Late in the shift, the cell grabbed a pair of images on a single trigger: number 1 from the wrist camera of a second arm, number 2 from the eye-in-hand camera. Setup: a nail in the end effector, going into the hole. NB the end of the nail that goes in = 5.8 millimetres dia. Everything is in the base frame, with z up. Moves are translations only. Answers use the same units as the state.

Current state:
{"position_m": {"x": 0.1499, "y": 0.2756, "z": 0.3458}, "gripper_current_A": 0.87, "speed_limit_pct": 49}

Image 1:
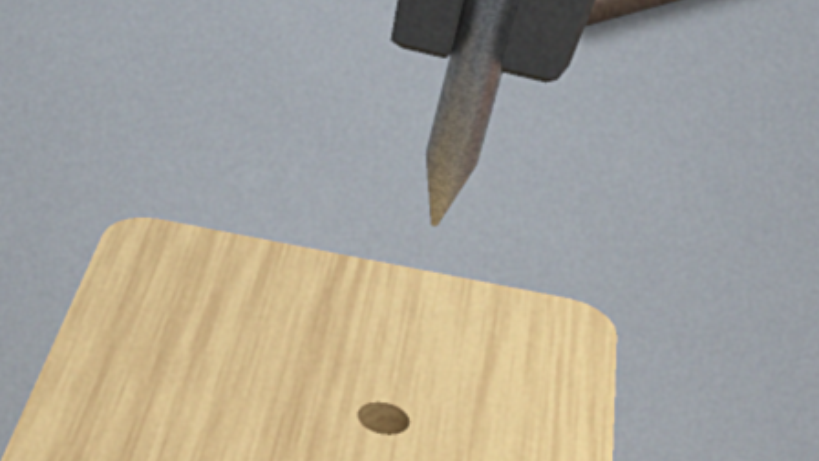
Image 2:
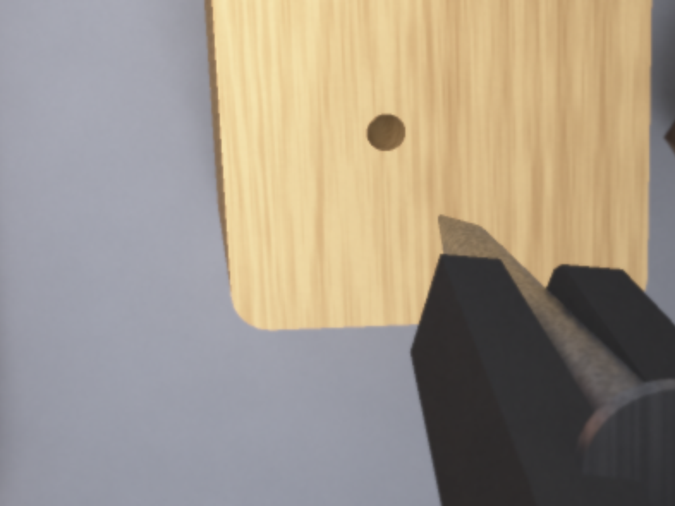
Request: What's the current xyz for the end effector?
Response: {"x": 0.1499, "y": 0.2756, "z": 0.3458}
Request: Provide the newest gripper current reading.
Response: 0.87 A
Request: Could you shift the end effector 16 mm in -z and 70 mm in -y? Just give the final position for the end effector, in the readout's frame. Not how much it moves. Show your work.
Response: Now at {"x": 0.1499, "y": 0.2756, "z": 0.3458}
Move by {"x": 0.0000, "y": -0.0700, "z": -0.0160}
x: 0.1499 + 0.0000 = 0.1499
y: 0.2756 - 0.0700 = 0.2056
z: 0.3458 - 0.0160 = 0.3298
Answer: {"x": 0.1499, "y": 0.2056, "z": 0.3298}
